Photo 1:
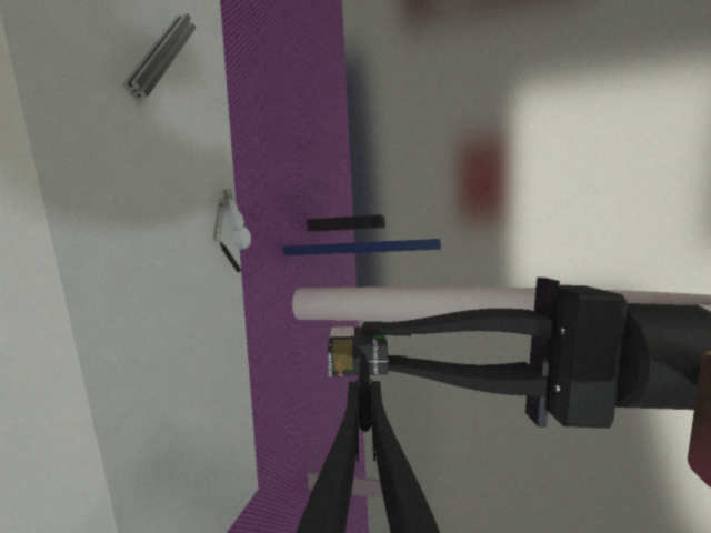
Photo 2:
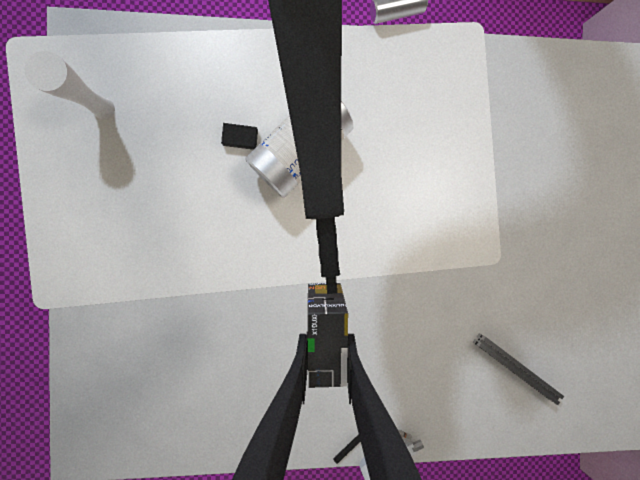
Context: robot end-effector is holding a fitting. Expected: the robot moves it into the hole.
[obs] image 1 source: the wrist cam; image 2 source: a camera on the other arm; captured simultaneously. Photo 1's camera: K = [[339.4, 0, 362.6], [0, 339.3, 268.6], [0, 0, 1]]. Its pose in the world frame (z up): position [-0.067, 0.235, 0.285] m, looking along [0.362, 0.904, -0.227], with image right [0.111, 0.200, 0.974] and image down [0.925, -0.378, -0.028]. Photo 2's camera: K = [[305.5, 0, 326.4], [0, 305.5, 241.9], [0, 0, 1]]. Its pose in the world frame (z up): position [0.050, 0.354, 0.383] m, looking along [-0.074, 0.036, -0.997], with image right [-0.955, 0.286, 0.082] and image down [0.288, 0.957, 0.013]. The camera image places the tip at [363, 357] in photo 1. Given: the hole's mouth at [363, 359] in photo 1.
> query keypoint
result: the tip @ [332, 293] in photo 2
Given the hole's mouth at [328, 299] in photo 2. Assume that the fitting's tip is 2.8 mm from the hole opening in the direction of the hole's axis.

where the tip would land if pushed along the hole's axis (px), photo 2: [332, 298]
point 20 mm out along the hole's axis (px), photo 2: [328, 258]
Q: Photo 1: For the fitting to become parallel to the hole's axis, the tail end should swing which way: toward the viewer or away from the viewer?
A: toward
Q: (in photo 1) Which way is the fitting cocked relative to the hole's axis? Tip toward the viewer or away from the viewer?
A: toward
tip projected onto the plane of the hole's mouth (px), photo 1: [363, 355]
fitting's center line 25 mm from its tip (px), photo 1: [364, 381]
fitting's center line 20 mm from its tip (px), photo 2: [328, 252]
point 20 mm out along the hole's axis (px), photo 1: [365, 374]
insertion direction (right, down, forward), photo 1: [-0.02, -0.10, 0.99]
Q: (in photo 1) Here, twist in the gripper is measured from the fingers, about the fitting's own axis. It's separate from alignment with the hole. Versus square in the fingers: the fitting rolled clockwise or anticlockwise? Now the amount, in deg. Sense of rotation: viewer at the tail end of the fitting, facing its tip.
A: Hard to tell from this view: probably between 21° clockwise and 9° anticlockwise. A closer look or another angle would help.
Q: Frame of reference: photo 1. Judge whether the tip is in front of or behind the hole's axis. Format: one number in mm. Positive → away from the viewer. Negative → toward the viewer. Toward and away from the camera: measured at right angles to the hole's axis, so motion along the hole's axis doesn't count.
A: -2.0
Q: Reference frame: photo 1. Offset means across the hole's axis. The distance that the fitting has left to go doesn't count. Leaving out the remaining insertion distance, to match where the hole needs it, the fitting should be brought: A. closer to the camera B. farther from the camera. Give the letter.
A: B
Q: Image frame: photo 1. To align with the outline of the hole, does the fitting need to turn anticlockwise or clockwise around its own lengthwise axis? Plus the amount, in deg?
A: Can't tell exactly from this view: probably between 5° clockwise and 24° anticlockwise. A closer look or another angle would help.
